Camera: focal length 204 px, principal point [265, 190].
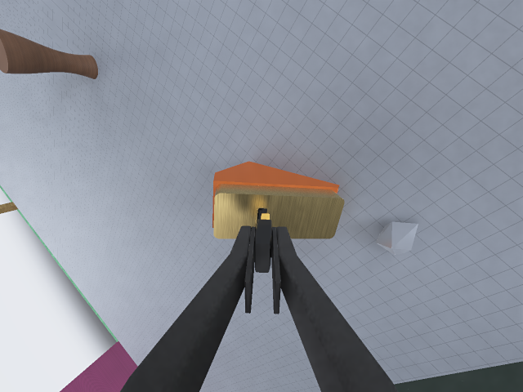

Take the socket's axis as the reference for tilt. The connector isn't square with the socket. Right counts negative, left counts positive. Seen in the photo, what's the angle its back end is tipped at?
10°

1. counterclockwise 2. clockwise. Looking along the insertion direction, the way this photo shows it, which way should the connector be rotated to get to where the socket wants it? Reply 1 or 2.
2

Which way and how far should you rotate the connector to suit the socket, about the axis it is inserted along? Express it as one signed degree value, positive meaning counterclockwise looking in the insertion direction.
-6°

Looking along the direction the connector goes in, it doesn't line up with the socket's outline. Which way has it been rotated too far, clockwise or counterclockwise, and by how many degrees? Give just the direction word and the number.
counterclockwise 6

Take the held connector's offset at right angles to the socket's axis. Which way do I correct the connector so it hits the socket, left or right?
left

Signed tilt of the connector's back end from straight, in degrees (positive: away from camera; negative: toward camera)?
-7°

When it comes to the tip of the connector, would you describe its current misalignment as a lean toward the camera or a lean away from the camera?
Away
